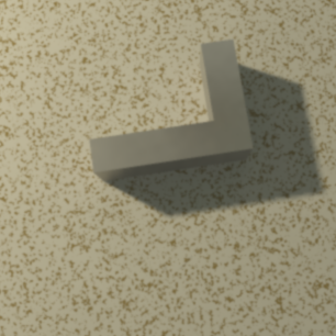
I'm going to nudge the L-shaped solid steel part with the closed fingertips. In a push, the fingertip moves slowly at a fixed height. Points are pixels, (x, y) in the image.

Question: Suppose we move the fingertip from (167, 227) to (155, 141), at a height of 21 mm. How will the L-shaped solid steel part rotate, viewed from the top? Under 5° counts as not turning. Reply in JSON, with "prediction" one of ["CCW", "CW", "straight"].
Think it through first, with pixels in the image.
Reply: In the image, it goes mostly up.
The center of mass is at (189, 128).
The push's line passes left of the center of mass.
Pushing up, left of the center of mass, turns it clockwise.
Answer: {"prediction": "CW"}
